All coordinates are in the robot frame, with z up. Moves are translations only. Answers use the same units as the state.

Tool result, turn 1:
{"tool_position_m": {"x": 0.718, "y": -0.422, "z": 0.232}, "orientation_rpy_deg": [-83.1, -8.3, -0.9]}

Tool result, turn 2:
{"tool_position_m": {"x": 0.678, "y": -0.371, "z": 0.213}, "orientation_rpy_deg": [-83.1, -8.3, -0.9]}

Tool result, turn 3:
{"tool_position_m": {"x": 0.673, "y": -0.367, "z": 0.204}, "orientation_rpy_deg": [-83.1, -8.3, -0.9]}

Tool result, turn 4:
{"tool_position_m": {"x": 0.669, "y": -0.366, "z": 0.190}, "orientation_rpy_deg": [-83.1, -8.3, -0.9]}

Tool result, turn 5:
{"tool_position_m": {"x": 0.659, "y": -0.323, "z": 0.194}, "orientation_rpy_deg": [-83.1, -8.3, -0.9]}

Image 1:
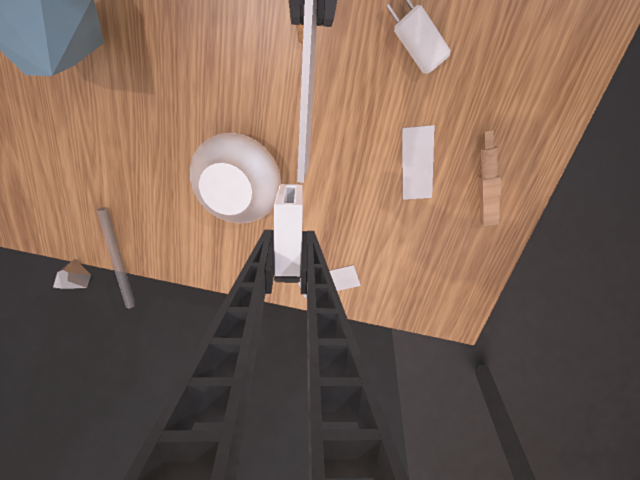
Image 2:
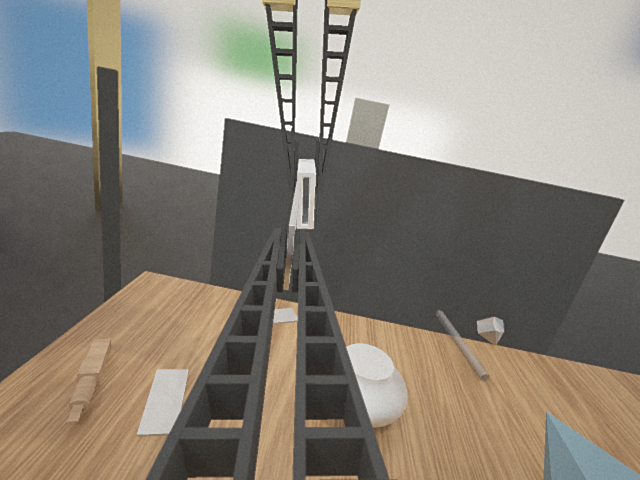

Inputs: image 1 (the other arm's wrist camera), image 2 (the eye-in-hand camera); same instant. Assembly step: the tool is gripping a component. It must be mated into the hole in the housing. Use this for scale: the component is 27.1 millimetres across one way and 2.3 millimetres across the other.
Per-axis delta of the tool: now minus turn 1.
{"x": -0.059, "y": 0.099, "z": -0.038}
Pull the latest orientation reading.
[-83.1, -8.3, -0.9]
